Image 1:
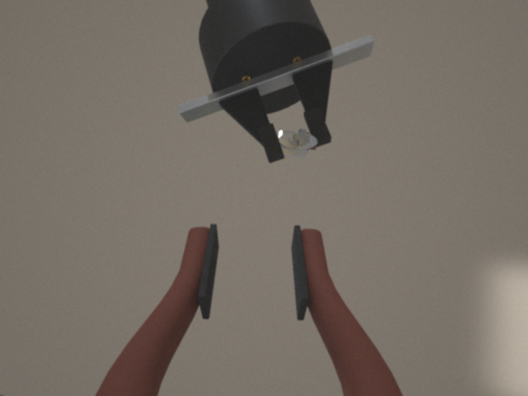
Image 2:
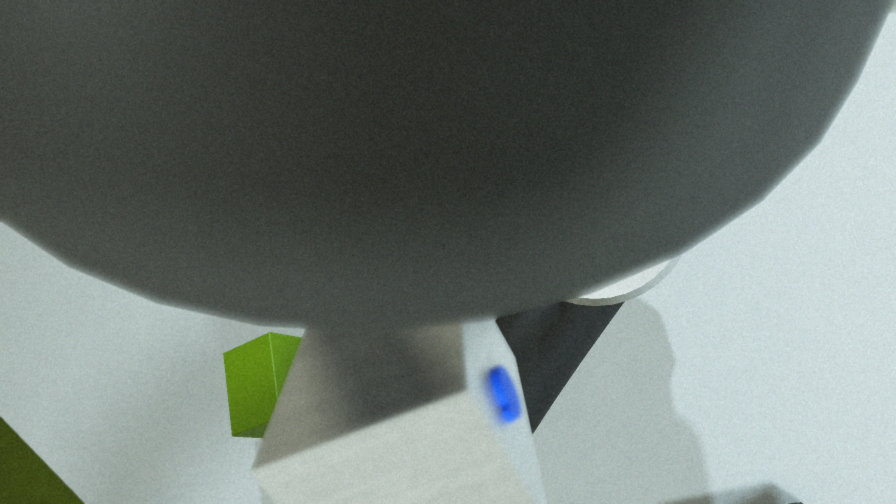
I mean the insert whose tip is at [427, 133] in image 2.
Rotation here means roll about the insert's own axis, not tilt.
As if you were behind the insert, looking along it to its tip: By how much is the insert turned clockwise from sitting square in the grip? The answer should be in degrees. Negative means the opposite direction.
-24
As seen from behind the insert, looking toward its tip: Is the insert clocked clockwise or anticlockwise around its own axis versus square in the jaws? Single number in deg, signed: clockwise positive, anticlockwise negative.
-24
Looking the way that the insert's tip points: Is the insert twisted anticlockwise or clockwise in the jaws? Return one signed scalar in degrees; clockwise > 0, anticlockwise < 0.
-24
